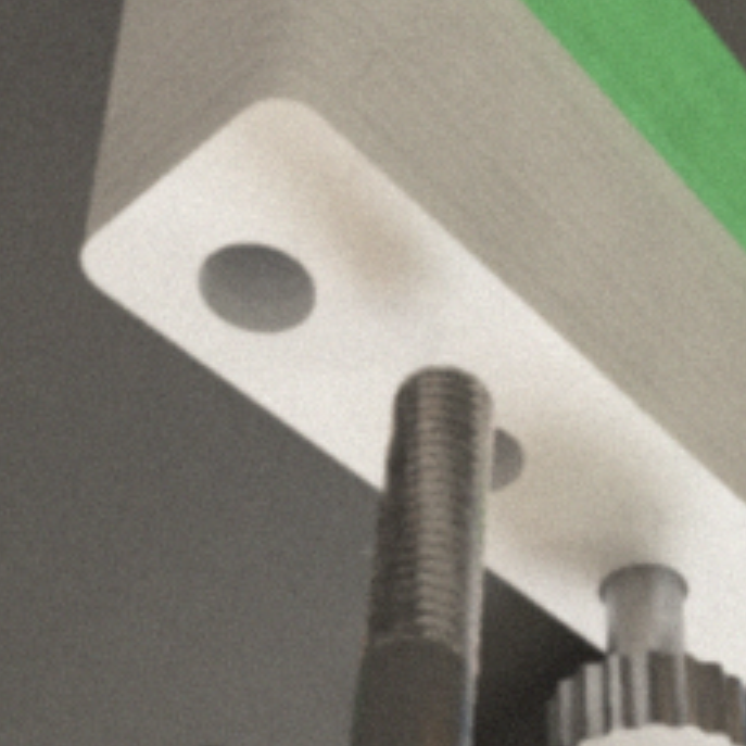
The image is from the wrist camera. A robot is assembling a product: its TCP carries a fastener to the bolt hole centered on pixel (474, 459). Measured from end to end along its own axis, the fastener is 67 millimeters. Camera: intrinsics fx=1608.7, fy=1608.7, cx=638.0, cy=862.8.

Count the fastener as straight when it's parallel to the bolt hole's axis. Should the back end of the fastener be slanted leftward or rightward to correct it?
It should be slanted rightward.
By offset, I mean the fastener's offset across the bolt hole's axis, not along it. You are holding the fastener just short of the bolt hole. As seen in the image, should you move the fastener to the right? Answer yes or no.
Yes
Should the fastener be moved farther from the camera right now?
Yes
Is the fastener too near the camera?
Yes
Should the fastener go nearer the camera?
No
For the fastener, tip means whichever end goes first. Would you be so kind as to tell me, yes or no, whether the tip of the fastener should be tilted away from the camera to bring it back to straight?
No
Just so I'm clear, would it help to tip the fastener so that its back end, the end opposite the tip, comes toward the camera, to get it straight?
No
